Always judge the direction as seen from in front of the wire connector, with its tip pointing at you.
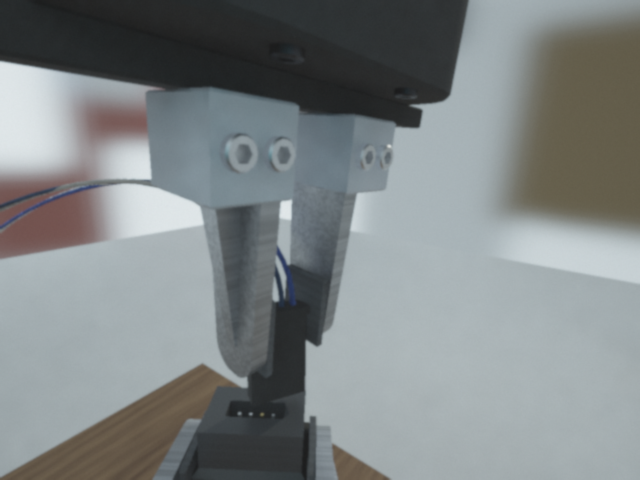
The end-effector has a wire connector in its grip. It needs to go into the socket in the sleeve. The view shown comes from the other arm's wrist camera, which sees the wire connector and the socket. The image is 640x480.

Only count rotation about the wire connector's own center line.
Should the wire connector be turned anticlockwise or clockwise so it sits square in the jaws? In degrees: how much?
Clockwise, 22°
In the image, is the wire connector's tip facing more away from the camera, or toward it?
Away
